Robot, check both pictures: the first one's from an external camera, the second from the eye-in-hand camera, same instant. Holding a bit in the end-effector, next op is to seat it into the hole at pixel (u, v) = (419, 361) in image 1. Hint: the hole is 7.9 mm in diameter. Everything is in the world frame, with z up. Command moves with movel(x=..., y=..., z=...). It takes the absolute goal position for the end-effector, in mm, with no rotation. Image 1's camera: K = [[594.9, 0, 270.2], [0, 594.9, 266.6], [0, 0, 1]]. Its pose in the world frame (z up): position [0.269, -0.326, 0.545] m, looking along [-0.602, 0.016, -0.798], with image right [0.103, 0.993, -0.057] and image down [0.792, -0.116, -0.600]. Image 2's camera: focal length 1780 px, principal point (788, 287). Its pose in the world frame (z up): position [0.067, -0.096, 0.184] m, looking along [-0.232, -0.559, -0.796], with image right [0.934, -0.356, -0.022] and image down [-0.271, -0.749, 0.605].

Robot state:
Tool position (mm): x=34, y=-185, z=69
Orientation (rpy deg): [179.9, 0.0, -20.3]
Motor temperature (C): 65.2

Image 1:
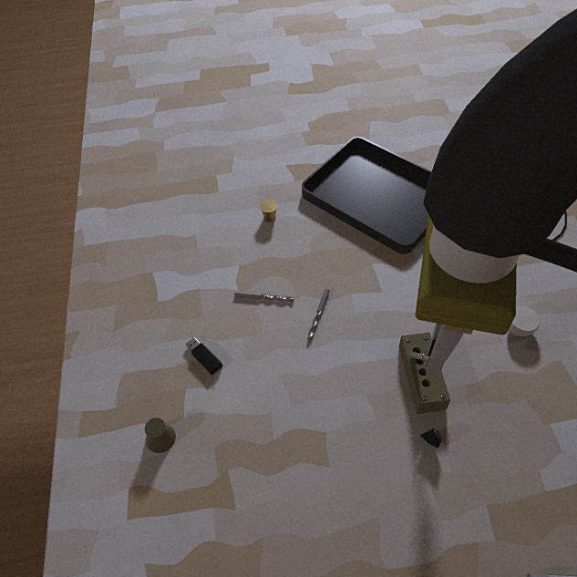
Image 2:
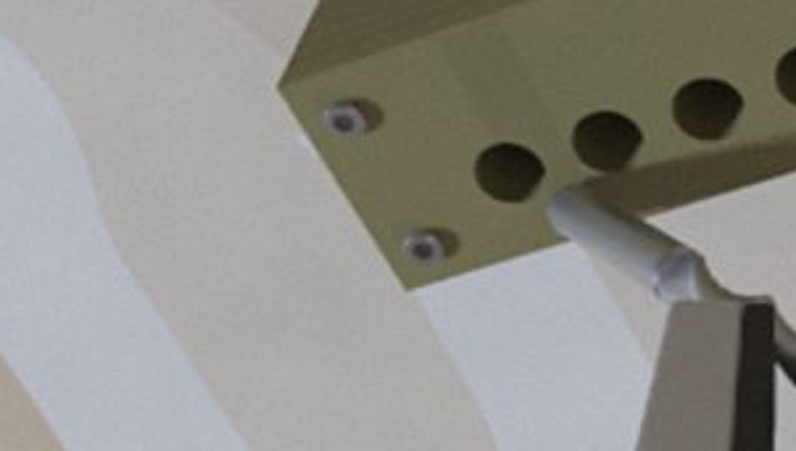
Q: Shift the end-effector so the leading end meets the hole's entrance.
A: movel(x=41, y=-179, z=68)
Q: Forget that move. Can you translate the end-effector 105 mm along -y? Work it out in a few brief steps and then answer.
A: Now at x=34, y=-185, z=69
Move by x=0, y=-105, z=0
x: 34 + 0 = 34
y: -185 - 105 = -290
z: 69 + 0 = 69
=> movel(x=34, y=-290, z=69)
